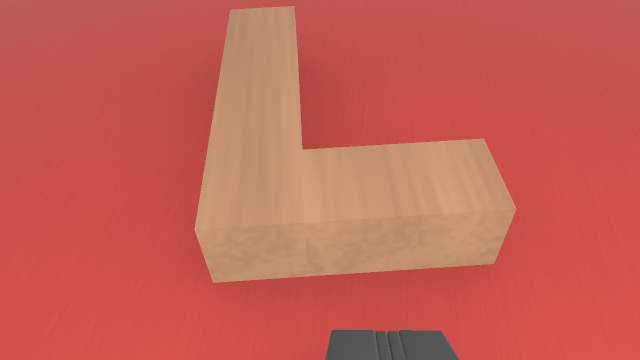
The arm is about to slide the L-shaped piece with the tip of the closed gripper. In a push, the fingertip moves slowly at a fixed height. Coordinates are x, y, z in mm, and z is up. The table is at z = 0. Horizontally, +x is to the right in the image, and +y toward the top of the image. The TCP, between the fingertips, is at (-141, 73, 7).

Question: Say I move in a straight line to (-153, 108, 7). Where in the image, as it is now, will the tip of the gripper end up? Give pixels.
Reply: (329, 227)

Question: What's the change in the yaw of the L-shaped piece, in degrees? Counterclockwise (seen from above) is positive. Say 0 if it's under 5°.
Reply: 0

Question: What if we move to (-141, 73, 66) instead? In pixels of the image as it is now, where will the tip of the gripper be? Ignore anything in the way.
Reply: (420, 153)
